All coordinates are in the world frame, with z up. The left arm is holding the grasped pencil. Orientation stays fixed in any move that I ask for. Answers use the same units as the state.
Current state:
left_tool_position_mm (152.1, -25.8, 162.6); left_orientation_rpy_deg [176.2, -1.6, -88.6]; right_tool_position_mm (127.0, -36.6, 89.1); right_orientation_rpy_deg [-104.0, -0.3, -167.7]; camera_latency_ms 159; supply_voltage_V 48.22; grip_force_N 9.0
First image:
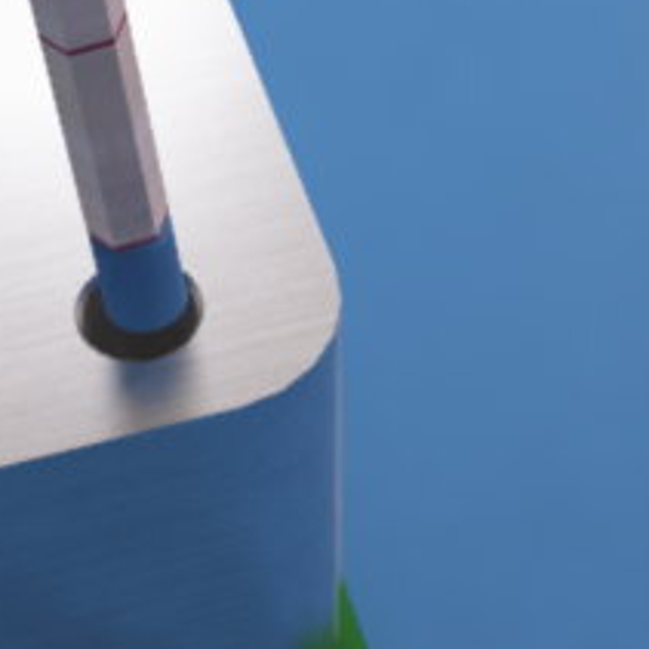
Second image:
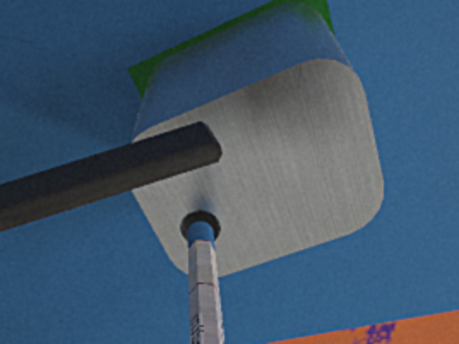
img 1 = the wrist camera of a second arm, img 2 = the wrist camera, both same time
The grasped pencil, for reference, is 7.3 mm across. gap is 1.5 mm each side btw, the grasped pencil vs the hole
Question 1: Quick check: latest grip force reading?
9.0 N

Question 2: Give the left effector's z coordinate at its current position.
162.6

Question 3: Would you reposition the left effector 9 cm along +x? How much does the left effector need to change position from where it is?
(90.0, 0.0, 0.0)
